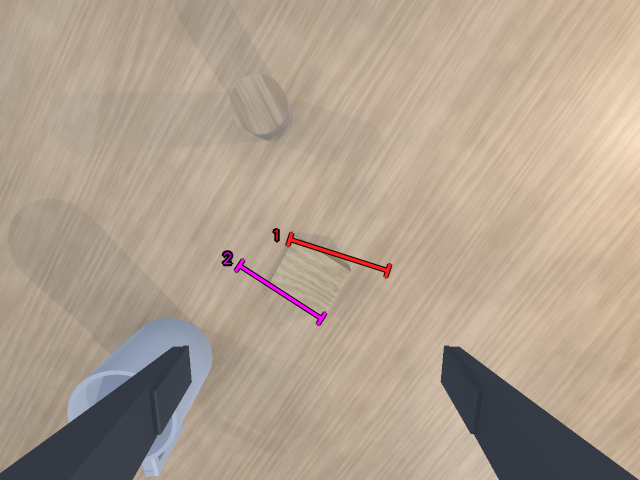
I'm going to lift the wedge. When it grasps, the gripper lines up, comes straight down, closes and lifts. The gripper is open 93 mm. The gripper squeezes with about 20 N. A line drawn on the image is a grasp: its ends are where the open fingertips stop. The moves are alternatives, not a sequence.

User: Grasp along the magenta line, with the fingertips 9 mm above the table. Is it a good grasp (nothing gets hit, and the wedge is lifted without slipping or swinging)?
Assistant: No

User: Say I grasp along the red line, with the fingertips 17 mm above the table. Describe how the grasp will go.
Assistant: The fingers miss it, and close on air.
